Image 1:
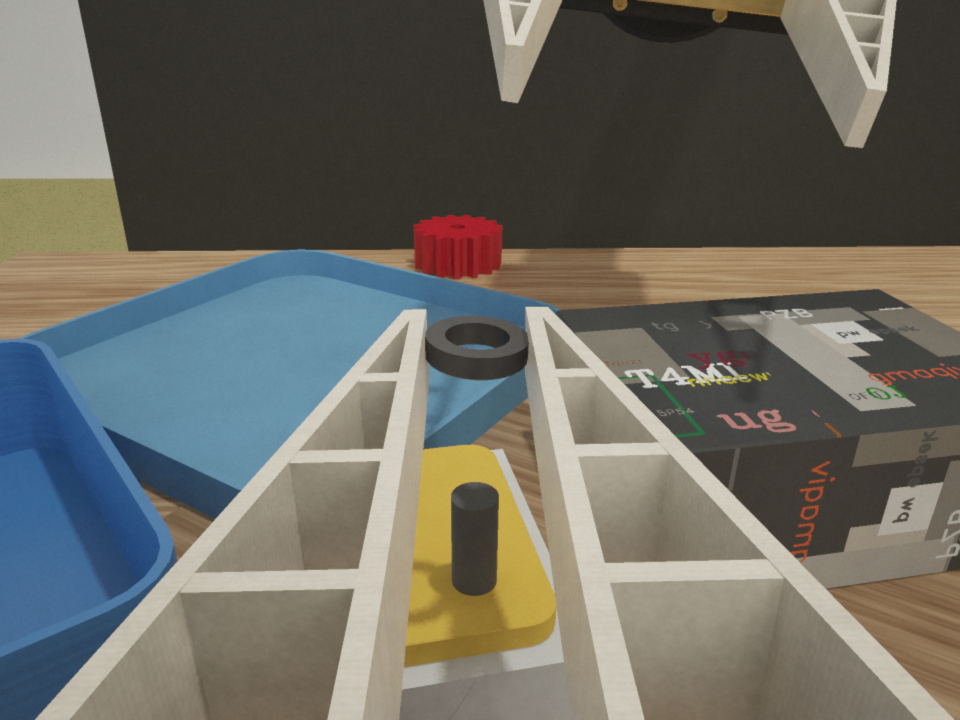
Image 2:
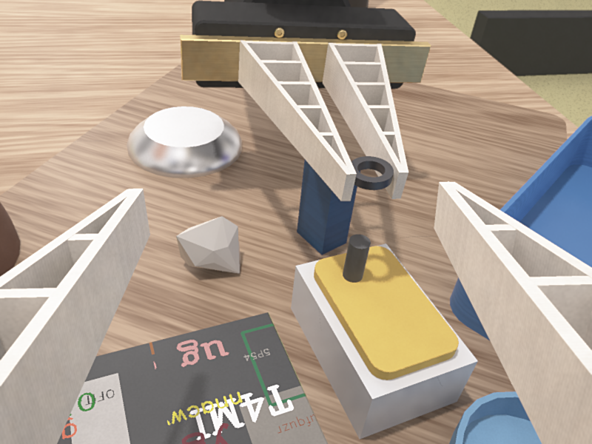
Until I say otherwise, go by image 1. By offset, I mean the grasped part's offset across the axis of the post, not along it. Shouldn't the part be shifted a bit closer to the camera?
No
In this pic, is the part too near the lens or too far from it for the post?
Too near
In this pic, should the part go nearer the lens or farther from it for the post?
Farther
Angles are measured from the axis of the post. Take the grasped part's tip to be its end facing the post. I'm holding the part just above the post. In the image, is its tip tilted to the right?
No
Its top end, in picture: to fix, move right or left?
left
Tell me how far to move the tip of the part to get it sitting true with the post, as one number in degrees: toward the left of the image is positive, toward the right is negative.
-3°
